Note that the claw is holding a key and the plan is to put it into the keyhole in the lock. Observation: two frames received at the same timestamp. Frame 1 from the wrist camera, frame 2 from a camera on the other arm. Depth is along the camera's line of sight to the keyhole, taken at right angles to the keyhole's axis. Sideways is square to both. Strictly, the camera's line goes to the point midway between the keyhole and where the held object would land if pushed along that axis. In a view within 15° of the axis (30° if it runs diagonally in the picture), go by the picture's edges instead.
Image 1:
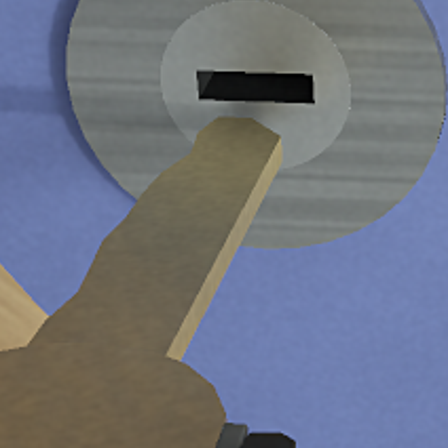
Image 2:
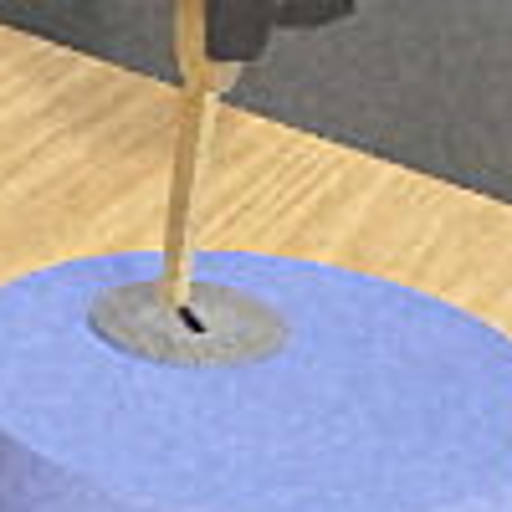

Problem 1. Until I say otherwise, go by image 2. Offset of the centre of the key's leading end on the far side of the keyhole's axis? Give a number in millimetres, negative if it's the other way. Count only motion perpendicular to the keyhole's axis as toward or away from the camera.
+0.2
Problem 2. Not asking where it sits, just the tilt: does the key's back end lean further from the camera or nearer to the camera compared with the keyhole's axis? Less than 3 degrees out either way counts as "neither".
neither
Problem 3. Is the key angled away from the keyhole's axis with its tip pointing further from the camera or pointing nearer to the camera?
Nearer
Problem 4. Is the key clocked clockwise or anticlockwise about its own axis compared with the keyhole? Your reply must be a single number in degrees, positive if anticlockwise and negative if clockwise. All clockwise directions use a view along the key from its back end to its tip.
0
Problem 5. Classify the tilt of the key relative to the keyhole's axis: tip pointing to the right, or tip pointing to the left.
Left
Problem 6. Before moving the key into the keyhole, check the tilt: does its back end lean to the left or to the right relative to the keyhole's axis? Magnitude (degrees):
Right, 3 degrees
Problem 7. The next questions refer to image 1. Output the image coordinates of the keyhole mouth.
(255, 86)
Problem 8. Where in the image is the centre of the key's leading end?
(235, 129)
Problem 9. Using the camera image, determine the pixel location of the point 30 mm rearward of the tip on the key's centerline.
(112, 338)
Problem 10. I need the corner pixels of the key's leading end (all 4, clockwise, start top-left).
(218, 116), (251, 117), (252, 142), (219, 140)
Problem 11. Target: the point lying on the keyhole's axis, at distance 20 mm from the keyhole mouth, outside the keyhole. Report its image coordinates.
(189, 223)
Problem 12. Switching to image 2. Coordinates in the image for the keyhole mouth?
(189, 319)
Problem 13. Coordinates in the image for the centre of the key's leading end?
(168, 306)
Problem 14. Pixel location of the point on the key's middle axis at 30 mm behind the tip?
(198, 109)
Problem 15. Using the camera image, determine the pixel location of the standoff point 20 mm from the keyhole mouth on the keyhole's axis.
(202, 190)
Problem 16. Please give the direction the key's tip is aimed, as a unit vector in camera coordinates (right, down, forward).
[-0.09, 0.93, 0.36]
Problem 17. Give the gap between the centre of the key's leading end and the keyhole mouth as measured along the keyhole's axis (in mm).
1.6 mm
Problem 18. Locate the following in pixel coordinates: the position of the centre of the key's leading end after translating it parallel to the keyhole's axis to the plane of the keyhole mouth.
(167, 316)
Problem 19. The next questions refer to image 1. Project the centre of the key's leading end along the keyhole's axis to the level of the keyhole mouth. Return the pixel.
(240, 119)
